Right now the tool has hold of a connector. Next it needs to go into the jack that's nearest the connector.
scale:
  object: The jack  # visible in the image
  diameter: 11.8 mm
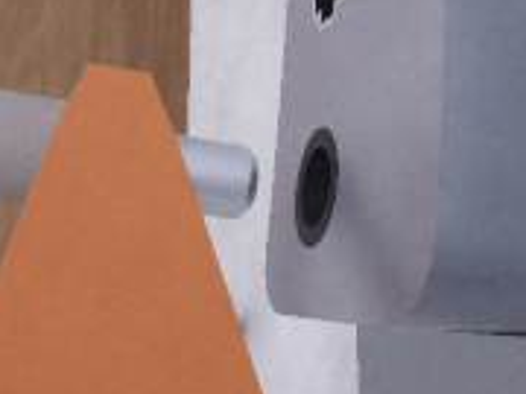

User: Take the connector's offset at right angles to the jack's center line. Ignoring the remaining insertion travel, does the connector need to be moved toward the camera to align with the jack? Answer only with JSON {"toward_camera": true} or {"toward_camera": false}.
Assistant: {"toward_camera": true}
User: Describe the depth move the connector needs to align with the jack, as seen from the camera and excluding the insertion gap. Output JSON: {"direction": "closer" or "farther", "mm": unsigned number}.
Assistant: {"direction": "closer", "mm": 7}
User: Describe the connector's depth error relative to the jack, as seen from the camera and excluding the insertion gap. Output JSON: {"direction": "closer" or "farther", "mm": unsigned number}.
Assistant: {"direction": "farther", "mm": 7}
